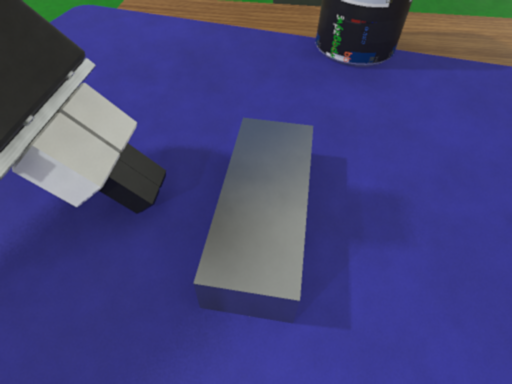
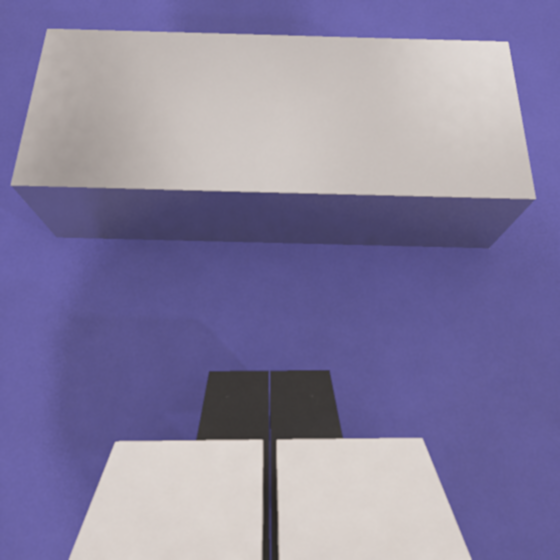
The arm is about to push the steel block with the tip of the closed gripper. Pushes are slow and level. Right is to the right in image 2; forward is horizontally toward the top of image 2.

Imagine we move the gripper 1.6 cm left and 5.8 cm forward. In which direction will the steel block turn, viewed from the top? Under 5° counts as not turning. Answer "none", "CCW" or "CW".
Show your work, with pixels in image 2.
The push goes from (269, 395) to (208, 162).
In image 2, it goes mostly up.
The center of mass is at (276, 142). Projected to the push's height, it's at (275, 151).
The push's line passes left of the center of mass.
Pushing up, left of the center of mass, turns it clockwise.
Answer: CW
